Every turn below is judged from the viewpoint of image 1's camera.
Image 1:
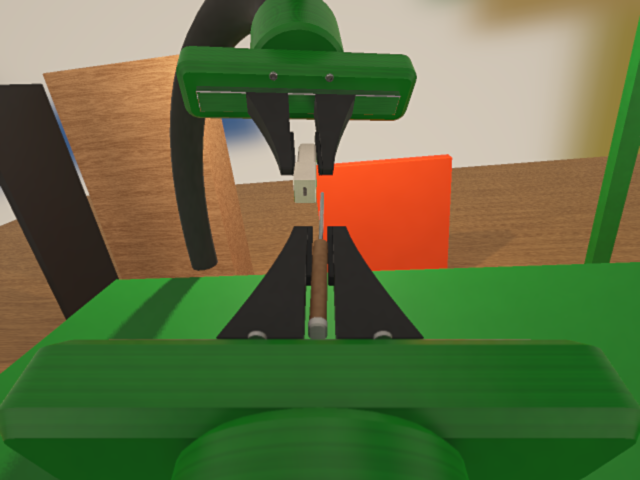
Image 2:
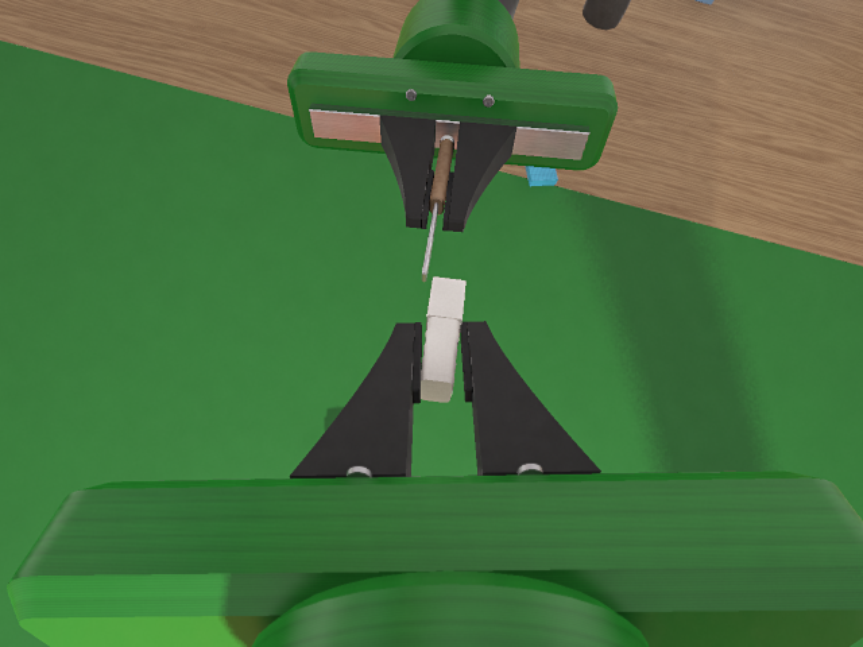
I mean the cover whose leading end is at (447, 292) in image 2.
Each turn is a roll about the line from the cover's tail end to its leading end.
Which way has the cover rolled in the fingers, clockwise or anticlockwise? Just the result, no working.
anticlockwise
